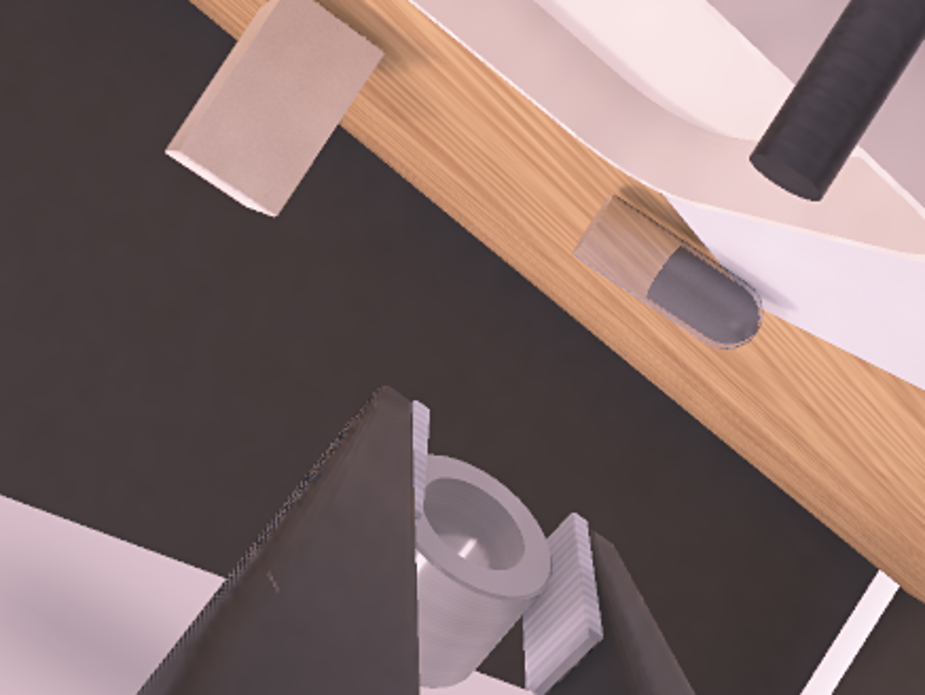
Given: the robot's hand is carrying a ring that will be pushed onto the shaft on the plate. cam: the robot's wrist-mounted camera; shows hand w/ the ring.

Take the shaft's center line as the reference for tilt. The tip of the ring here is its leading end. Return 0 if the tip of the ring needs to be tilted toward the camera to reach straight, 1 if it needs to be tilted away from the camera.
1

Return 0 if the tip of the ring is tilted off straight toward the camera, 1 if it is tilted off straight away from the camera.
0

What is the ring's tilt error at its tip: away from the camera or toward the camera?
The tip is off by 28.9° toward the camera.

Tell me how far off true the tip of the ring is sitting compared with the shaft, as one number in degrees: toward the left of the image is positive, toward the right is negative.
-5.3°

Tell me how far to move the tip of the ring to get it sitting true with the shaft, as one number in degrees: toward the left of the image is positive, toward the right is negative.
5.3°

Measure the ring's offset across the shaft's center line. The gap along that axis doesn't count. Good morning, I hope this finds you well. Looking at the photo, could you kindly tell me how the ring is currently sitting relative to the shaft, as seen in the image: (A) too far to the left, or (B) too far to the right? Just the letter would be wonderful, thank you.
A

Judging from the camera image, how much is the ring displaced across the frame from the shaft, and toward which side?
6 mm toward the left

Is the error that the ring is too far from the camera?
Yes

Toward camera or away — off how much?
17 mm away from the camera.
